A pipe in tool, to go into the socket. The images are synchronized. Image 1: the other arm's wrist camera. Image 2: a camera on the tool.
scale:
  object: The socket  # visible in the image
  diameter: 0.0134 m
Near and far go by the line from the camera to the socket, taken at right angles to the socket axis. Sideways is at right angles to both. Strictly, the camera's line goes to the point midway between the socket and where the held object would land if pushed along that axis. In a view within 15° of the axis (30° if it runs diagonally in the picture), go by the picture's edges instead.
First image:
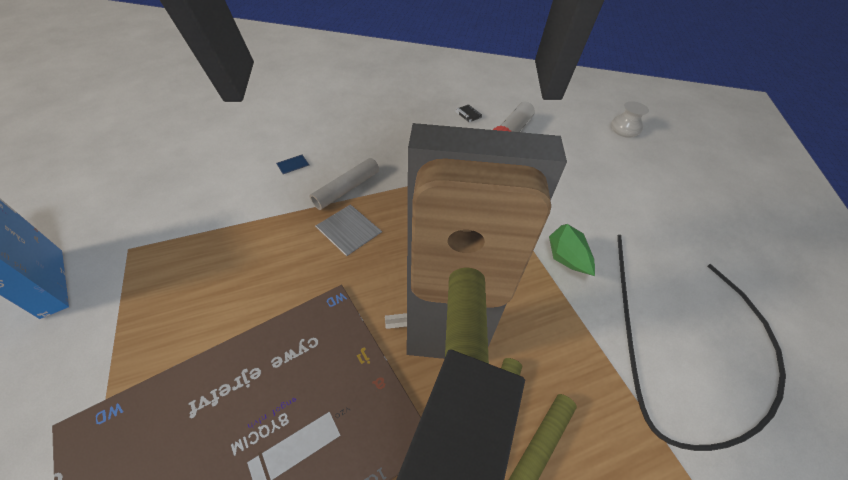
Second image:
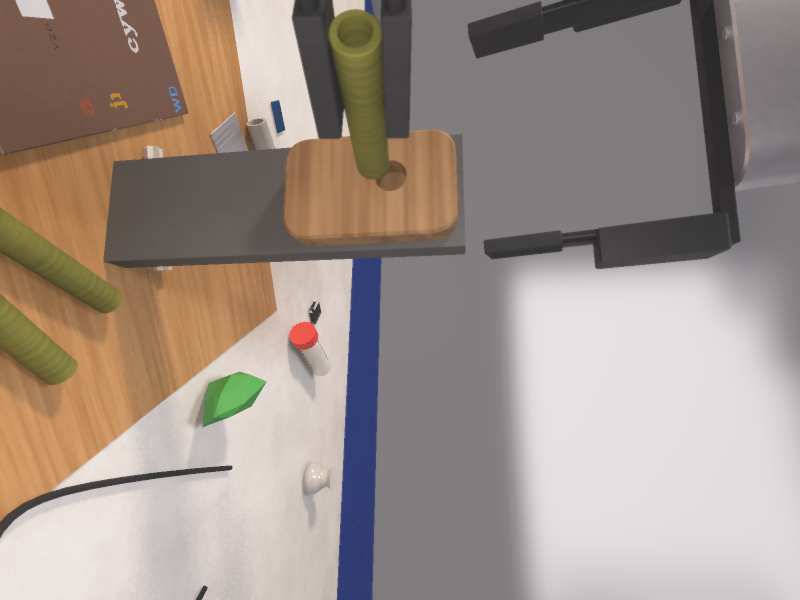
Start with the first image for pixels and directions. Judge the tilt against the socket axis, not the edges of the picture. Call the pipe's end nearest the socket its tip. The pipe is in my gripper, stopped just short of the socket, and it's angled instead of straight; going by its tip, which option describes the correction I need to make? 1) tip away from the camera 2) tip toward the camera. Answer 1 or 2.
2

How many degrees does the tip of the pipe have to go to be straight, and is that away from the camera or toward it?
8°, toward the camera

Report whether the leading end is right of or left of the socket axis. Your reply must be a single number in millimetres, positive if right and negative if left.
0.6

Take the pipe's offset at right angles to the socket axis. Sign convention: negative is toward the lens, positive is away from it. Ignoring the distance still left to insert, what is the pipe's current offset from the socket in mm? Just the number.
4.8

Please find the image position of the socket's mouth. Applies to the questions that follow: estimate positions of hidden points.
[466, 241]

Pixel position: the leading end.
[466, 279]

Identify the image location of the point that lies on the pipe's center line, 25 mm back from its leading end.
[466, 343]

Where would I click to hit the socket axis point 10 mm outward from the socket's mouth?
[465, 264]

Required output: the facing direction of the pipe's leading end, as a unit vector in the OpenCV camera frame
[0.09, -0.68, 0.73]

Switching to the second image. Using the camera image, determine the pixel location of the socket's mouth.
[390, 175]

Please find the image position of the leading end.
[373, 164]

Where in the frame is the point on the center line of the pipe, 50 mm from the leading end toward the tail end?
[361, 77]

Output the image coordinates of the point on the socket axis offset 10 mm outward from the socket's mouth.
[386, 164]

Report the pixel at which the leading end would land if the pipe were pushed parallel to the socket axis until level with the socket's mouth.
[379, 178]

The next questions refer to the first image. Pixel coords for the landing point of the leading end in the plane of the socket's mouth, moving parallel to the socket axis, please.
[467, 250]
